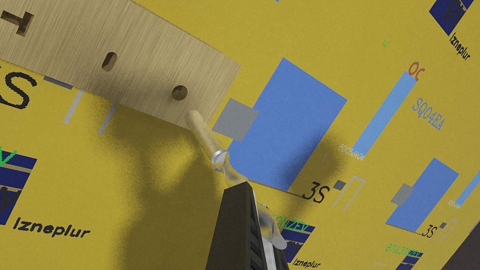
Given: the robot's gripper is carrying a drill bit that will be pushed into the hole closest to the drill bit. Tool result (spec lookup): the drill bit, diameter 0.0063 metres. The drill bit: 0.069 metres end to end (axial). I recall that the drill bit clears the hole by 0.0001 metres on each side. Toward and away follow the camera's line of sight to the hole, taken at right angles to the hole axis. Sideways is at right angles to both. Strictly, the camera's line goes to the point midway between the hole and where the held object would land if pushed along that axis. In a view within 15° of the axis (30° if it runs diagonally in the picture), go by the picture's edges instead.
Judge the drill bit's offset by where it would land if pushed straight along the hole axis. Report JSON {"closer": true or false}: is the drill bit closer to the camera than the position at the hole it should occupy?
{"closer": false}
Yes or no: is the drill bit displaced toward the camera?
No
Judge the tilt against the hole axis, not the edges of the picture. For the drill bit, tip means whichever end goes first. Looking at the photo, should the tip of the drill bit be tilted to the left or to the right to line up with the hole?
To the left.
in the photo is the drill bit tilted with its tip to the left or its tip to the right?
right
